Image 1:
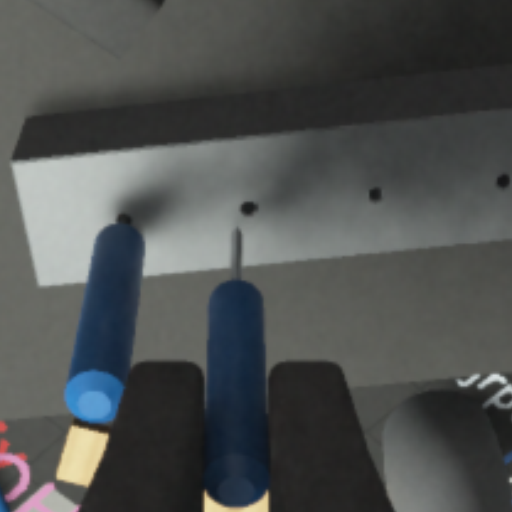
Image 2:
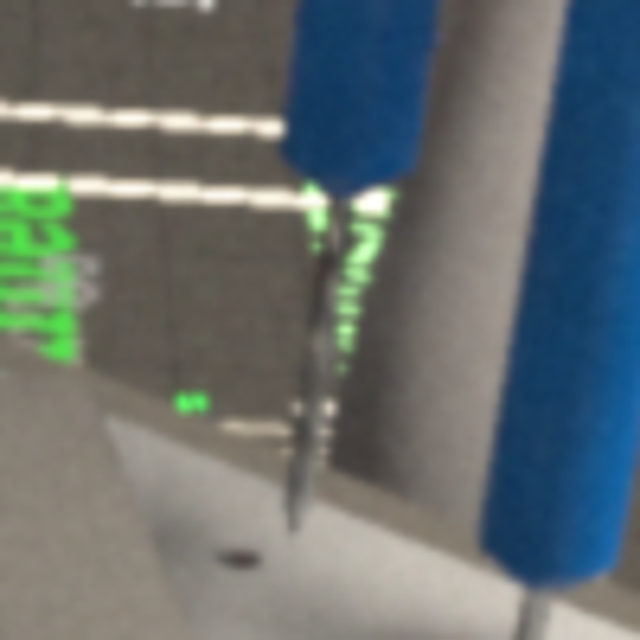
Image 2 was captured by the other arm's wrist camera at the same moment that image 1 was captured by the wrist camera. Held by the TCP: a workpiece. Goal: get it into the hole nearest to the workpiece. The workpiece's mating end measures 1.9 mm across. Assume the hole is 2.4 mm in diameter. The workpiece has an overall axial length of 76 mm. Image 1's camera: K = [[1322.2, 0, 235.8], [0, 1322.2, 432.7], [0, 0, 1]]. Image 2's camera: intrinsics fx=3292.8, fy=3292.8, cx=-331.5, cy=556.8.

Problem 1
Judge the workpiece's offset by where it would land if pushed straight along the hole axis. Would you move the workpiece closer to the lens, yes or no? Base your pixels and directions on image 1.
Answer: Yes

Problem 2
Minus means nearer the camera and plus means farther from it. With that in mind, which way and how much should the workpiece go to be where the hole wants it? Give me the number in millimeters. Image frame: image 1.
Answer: -2.7 mm

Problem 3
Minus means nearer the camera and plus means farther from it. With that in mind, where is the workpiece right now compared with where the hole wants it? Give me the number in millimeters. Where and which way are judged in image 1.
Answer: +2.7 mm

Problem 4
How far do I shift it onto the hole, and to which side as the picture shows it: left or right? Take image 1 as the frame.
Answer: 2.3 mm to the right
